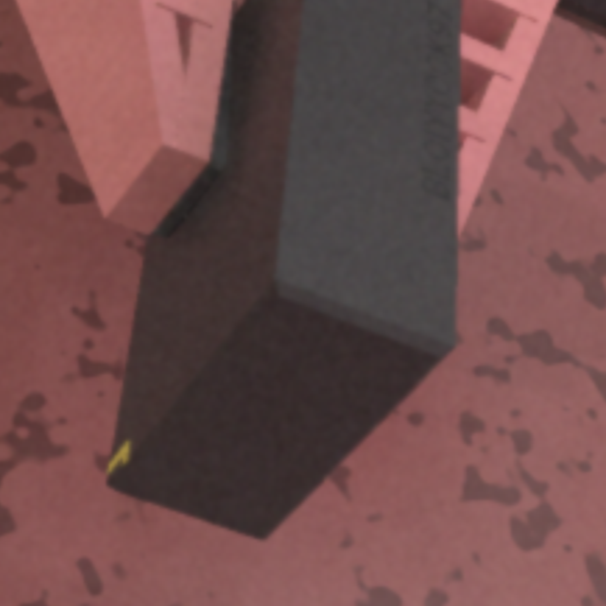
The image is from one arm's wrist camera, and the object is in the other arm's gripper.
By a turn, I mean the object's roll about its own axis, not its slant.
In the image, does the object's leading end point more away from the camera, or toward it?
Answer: toward

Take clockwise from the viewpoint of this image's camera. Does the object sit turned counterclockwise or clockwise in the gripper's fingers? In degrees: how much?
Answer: counterclockwise, 3.2°

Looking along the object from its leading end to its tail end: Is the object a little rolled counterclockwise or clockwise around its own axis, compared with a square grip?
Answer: counterclockwise

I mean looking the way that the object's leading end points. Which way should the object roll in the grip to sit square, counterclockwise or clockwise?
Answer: counterclockwise
